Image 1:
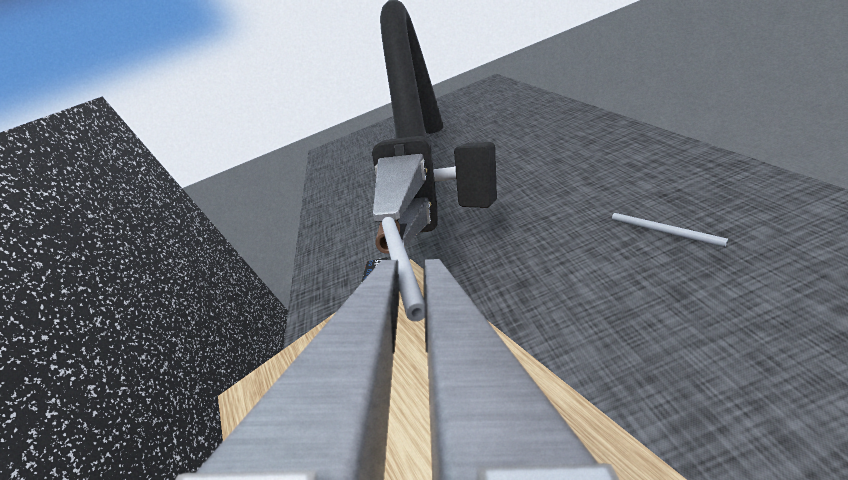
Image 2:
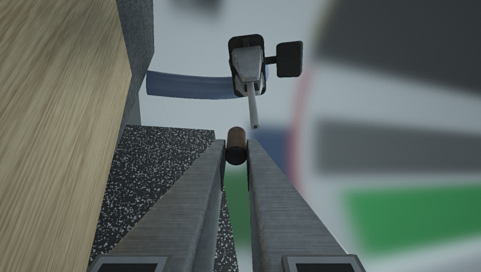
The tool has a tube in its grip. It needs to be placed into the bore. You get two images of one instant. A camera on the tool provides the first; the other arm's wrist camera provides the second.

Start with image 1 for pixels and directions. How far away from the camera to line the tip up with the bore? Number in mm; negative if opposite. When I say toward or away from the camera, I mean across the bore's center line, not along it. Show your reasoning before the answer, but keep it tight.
Image 1: tip at (388, 223), bore at (387, 243)
Image 2: tip at (255, 127), bore at (236, 134)
Let g be the gap along the axis, d the offset away from image 1's camera, and s the offset to the right in image 1
s ≈ -1.3 mm
In image 1 it looks -12.0 mm out along the axis: 0.4 g + 0.92 d + 0.01 s = -12.0
In image 2 it looks 6.4 mm out along the axis: 0.5 g - 0.3 d + 0.81 s = 6.4
Solving: g = 5.6 mm, d = -15.5 mm
So: 15.5
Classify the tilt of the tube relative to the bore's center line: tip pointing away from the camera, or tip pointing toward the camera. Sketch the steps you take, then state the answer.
Tip at (388, 223)
50 mm back along its center line: (399, 258)
If it were straight, that would be at (381, 259)
The difference has a component of 3.8 px toward the camera
At about 1.98 px/mm, that's 3.8 / 1.98 = 1.9 mm
Its tail end leans asin(1.9 / 50) = 2° that way, so its tip points away from the camera
So: Away
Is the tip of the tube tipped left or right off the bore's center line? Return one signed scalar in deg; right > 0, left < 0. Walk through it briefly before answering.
Tip at (388, 223)
50 mm back along its center line: (399, 258)
If it were straight, that would be at (381, 259)
The difference has a component of 17.4 px right
At about 2.2 px/mm, that's 17.4 / 2.2 = 7.9 mm
Its tail end leans asin(7.9 / 50) = 9° that way, so its tip points left
So: -9
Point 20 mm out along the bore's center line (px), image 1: (384, 256)
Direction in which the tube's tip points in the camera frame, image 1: [-0.20, -0.37, 0.91]
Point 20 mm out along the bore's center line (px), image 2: (237, 123)
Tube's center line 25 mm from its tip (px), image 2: (253, 110)
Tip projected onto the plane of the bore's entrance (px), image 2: (255, 130)
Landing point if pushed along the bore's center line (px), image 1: (388, 219)
